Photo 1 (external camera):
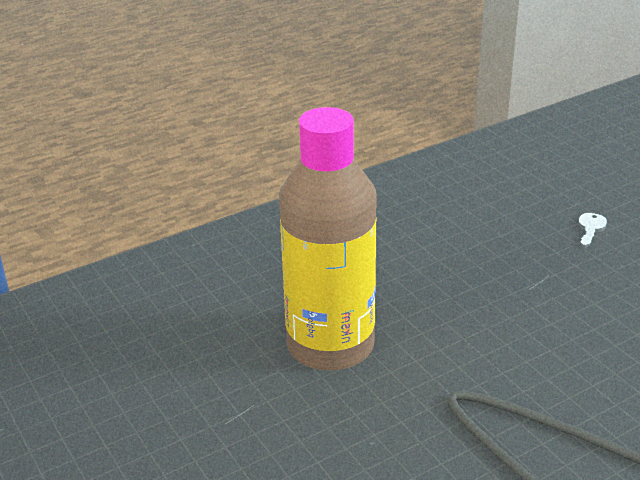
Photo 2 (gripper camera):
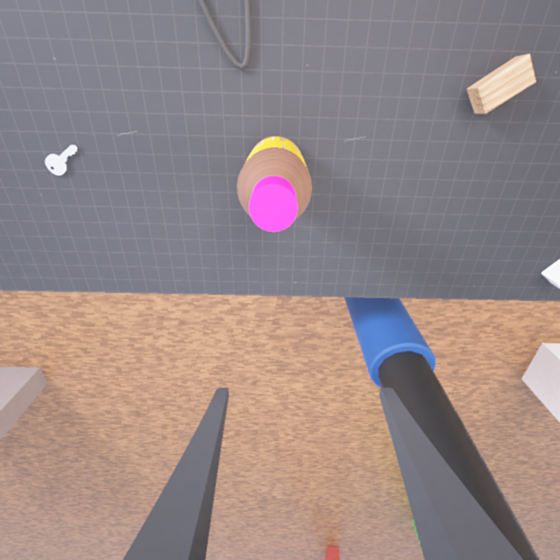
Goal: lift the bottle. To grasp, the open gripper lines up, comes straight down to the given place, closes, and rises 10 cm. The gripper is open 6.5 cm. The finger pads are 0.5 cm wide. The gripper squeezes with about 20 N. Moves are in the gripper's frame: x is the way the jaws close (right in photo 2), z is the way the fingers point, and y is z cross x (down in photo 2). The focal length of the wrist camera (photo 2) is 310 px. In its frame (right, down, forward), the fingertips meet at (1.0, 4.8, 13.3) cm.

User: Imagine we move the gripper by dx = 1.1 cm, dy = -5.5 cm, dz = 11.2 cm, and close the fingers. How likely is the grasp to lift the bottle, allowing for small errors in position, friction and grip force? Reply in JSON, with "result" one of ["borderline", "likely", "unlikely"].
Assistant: {"result": "unlikely"}

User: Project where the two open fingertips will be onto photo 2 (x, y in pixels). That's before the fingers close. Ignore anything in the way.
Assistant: (262, 196) and (361, 196)

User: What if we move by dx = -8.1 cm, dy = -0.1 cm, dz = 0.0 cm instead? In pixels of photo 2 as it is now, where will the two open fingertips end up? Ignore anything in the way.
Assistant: (41, 389) and (192, 388)

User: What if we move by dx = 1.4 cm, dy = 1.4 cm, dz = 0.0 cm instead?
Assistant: (261, 411) and (405, 411)

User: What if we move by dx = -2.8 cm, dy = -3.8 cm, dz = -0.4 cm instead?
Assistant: (139, 325) and (320, 325)

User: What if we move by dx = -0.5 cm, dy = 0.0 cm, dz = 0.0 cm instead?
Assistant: (216, 391) and (367, 390)

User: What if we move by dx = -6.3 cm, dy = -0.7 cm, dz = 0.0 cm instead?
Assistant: (76, 378) and (230, 378)

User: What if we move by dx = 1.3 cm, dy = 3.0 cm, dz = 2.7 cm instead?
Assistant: (264, 389) and (381, 389)

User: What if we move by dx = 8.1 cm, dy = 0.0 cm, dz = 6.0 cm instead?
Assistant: (377, 309) and (486, 309)
